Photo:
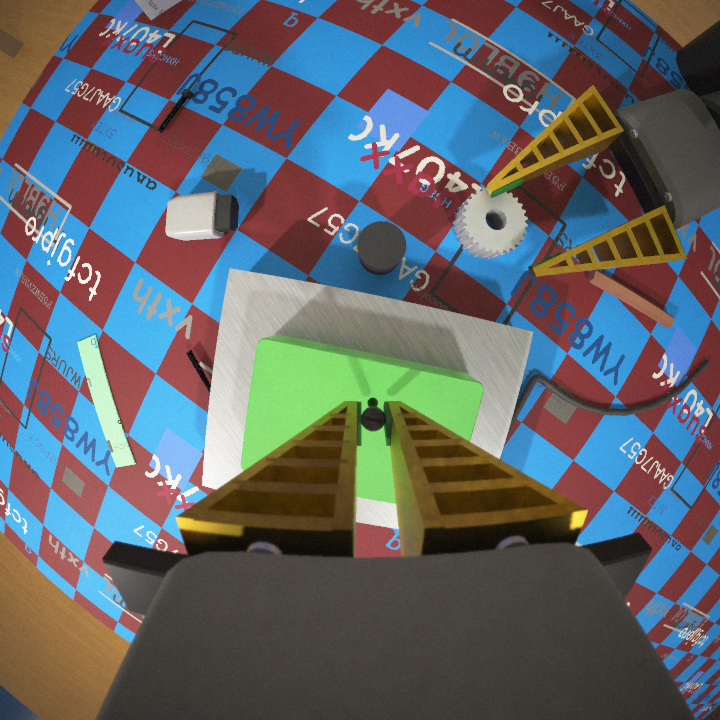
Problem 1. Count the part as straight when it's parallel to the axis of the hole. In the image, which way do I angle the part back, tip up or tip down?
Tip up

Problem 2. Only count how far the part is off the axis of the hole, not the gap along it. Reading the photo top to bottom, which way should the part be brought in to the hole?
Toward the top
